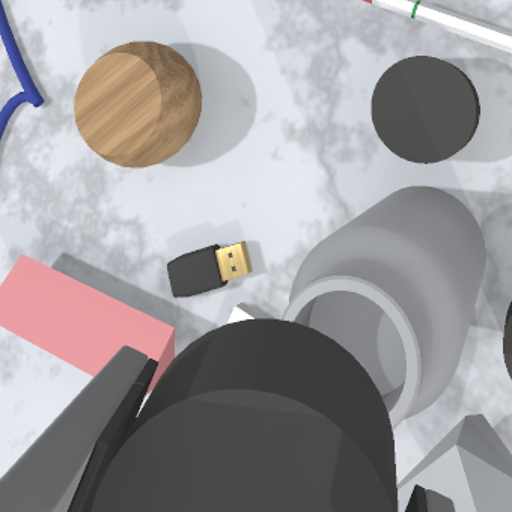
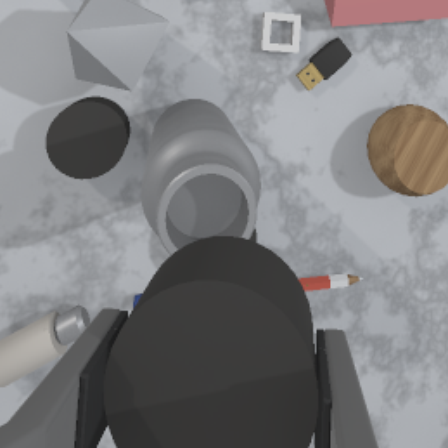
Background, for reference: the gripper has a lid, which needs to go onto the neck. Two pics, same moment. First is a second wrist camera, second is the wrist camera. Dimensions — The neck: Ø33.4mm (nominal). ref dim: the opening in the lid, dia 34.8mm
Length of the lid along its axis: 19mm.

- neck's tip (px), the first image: x=345, y=357
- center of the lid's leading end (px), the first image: x=266, y=450
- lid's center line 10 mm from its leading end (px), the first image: x=254, y=500
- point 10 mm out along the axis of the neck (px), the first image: x=331, y=376
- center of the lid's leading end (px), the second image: x=225, y=325
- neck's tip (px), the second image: x=207, y=216
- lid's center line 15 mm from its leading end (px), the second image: x=213, y=376
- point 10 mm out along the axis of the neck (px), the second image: x=210, y=229
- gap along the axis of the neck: 48.4 mm
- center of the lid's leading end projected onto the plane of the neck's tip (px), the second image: x=207, y=230
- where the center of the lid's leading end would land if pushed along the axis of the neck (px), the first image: x=352, y=337

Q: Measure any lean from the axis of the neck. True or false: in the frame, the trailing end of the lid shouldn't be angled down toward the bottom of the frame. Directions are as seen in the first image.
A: True

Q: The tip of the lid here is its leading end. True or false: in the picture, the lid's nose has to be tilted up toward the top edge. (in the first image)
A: False

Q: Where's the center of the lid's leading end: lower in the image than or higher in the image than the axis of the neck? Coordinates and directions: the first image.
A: higher

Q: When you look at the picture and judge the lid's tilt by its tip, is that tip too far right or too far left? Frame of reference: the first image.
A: The tip is too far left.

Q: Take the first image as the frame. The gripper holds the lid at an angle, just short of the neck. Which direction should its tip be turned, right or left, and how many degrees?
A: Right, 13.8 degrees

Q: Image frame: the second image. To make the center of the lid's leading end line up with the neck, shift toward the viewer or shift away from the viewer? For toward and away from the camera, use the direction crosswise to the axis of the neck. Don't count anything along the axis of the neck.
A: toward

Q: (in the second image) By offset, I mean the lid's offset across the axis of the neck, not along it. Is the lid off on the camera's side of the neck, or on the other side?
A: the other side

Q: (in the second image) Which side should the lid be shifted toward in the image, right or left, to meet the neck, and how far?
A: Right, 0.9 mm
